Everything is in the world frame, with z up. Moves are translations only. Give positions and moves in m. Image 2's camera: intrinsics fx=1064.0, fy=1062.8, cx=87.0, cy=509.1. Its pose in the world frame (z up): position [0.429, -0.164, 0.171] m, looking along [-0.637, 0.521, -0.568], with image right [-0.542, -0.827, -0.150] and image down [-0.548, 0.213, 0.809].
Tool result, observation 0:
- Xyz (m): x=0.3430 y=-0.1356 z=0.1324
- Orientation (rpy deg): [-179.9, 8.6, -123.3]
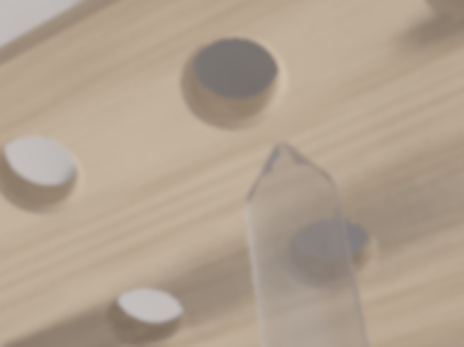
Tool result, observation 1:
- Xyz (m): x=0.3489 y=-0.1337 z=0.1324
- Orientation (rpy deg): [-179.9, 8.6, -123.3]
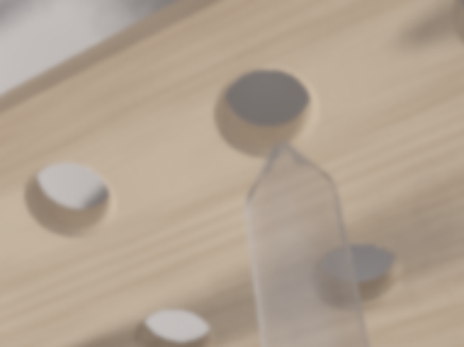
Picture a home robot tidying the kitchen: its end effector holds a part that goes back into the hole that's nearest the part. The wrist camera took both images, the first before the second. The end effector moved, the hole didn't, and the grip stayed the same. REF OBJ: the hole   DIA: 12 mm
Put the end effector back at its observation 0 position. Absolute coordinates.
x=0.3430 y=-0.1356 z=0.1324
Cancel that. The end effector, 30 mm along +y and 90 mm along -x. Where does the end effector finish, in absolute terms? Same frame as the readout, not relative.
x=0.2589 y=-0.1037 z=0.1324
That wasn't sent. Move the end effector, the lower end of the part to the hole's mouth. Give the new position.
x=0.3483 y=-0.1305 z=0.1216
